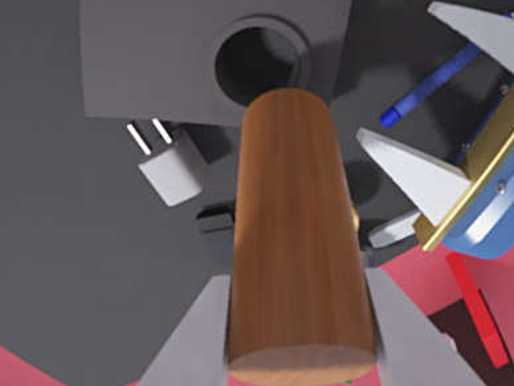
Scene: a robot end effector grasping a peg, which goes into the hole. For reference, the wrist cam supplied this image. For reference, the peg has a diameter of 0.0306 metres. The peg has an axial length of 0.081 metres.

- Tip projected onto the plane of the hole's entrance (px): (285, 106)
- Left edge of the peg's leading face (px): (242, 128)
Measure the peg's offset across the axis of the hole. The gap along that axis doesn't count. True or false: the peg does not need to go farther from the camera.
True
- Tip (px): (287, 126)
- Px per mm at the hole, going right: 2.7
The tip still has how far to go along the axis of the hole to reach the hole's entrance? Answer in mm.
Unclear when looking along the axis: probably 15 to 31 mm. A look from the side would settle it.
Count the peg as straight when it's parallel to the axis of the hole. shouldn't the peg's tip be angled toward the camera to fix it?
no
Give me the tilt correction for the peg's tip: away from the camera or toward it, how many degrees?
Away from the camera, 13°
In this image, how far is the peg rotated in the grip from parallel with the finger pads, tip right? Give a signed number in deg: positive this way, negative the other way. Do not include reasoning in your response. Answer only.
1
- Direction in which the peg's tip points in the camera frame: [0.00, -0.78, 0.62]
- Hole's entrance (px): (257, 68)
